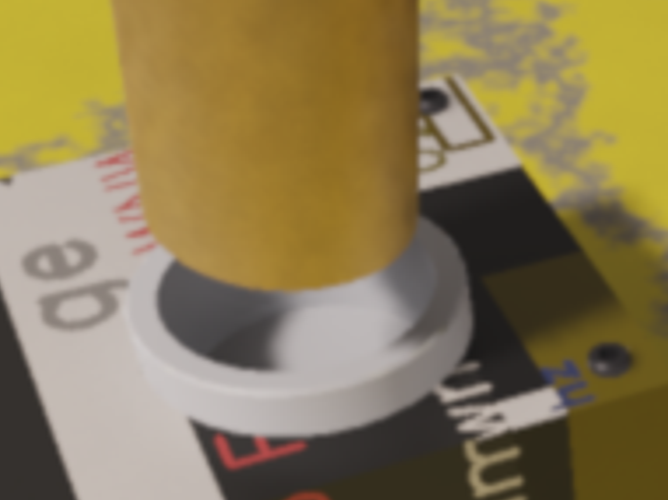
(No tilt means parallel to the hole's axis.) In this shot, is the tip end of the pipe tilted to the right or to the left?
It's tilted to the left.

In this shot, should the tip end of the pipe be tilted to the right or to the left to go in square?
It should be tilted to the right.

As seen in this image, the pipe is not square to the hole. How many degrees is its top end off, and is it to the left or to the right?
8 degrees, to the right

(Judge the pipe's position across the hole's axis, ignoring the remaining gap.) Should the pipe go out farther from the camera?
Yes

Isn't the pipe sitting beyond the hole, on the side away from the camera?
No

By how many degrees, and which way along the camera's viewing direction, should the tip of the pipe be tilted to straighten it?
4° toward the camera

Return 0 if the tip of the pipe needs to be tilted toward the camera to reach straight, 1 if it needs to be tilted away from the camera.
0

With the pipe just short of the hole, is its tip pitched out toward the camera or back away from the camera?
Back away from the camera
